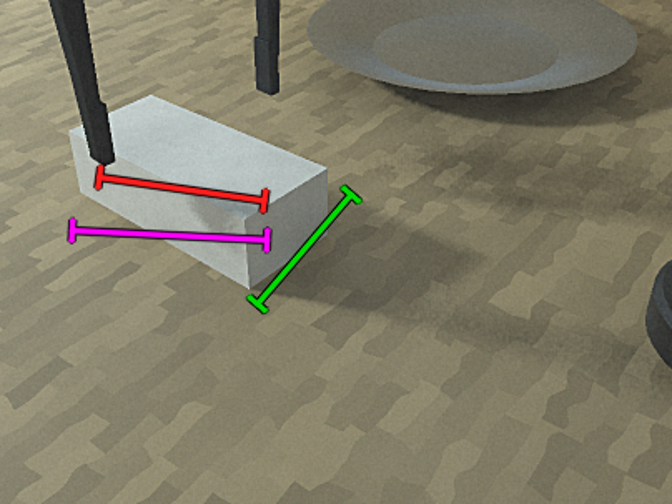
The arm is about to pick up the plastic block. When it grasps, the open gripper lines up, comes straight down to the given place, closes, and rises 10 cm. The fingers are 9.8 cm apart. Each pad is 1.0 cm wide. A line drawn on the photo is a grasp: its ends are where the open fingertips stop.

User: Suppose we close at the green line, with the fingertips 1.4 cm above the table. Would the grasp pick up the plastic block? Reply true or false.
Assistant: false
